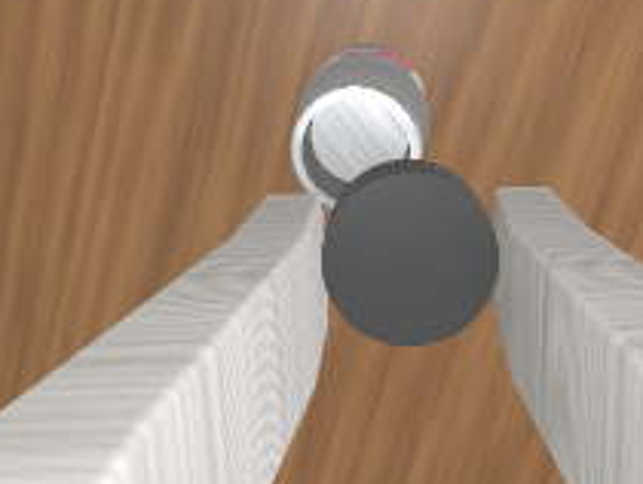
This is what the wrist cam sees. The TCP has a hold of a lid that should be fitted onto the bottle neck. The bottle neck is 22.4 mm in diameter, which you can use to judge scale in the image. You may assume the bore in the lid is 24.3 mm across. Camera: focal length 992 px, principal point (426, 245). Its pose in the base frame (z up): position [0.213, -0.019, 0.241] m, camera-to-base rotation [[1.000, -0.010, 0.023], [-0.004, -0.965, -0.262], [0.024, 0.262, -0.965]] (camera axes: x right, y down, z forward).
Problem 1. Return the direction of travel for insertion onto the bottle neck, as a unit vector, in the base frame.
[0.00, 0.00, -1.00]
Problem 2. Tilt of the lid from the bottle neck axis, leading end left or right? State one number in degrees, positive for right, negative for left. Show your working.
Leading end at (408, 239)
10 mm back along its center line: (409, 252)
If it were straight, that would be at (408, 254)
The difference has a component of 1.0 px right
At about 6.13 px/mm, that's 1.0 / 6.13 = 0.2 mm
Its rear end leans asin(0.2 / 10) = 1° that way, so its leading end points left
Answer: -1
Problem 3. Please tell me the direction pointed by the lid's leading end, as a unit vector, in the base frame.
[-0.02, -0.03, -1.00]
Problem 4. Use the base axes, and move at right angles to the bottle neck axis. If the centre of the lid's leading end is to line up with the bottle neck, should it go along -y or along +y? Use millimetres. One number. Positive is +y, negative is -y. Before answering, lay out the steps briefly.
Move right ≈ -8.8 mm, along [1.00, 0.00, 0.00]
Move down in the image ≈ -15.3 mm, along [0.00, -1.00, 0.00]
y: -8.8 × 0.0 + -15.3 × -1.0 = 15.3 mm
Answer: 15.3
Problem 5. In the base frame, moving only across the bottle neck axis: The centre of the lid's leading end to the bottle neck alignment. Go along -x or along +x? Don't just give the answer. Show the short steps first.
Move right ≈ -8.8 mm, along [1.00, 0.00, 0.00]
Move down in the image ≈ -15.3 mm, along [0.00, -1.00, 0.00]
x: -8.8 × 1.0 + -15.3 × 0.0 = -8.8 mm
Answer: -x
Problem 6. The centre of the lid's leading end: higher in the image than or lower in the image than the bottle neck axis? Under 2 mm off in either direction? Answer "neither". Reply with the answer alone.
lower
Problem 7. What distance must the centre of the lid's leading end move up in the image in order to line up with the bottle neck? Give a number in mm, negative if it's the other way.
15.3
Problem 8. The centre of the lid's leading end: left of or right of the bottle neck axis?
right
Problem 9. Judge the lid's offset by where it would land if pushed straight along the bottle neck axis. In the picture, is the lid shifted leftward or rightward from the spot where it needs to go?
It's shifted rightward.
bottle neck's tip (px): (355, 151)
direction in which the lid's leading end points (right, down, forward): [-0.04, -0.23, 0.97]
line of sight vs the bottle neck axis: 10°
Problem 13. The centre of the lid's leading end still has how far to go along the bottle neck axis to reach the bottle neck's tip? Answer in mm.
Can't tell exactly from nearly end-on: roughly 0 to 11 mm. A look from the side would help.
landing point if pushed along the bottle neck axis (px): (408, 238)
